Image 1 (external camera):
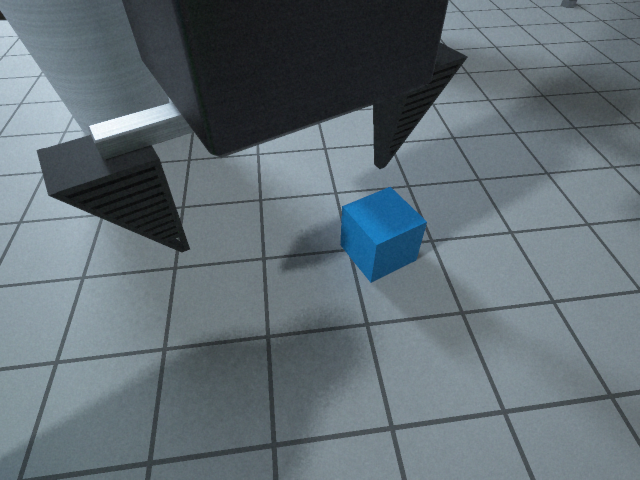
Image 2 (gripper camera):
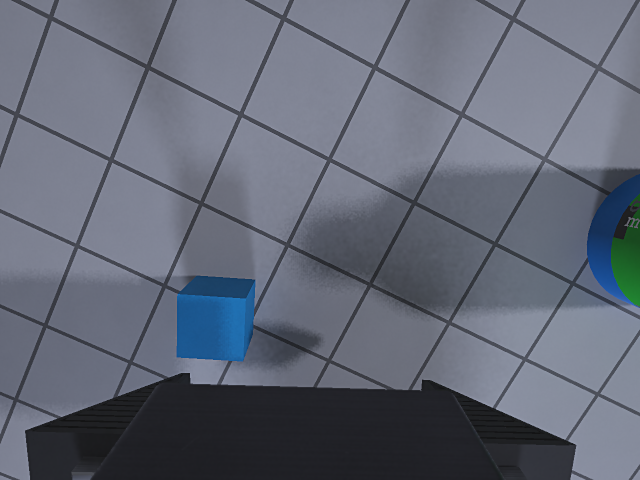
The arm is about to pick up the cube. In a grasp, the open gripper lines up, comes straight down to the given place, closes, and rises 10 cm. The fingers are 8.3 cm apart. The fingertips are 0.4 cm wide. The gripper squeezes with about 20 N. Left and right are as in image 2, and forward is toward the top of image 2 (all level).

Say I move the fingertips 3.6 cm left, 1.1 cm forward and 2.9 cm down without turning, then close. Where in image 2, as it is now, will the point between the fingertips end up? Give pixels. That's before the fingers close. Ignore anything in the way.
[222, 321]

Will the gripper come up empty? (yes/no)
no

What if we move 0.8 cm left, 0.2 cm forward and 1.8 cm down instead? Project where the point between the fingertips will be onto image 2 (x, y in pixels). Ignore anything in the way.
[288, 352]

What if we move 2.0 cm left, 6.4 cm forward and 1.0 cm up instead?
[237, 207]

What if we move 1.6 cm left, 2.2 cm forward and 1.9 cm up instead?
[251, 346]

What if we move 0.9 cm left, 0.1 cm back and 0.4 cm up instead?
[279, 390]
